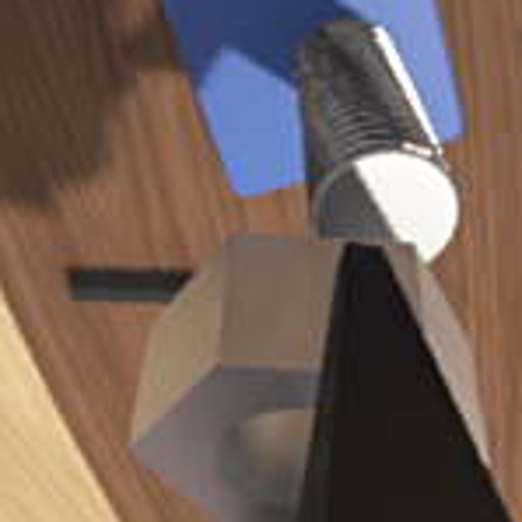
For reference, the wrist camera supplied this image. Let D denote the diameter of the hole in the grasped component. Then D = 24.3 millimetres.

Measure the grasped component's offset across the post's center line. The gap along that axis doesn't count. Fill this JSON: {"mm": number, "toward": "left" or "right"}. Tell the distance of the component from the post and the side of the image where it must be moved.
{"mm": 13.5, "toward": "right"}
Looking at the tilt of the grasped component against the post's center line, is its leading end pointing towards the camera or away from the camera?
Towards
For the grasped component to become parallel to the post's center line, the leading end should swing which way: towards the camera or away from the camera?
Away
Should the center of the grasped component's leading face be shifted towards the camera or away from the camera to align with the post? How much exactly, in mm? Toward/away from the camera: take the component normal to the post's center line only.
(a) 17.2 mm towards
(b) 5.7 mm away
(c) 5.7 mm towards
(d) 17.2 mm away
c
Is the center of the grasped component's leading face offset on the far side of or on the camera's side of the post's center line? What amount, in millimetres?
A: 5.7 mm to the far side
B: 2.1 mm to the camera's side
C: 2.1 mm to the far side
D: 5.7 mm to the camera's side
A
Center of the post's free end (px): (386, 218)
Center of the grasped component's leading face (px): (311, 336)
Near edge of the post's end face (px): (377, 156)
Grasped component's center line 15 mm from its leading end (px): (310, 427)
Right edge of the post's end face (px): (455, 206)
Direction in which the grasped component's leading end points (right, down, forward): [0.00, -0.56, 0.83]
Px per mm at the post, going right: 6.5
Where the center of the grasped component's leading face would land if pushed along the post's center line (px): (305, 263)
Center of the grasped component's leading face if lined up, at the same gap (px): (404, 287)
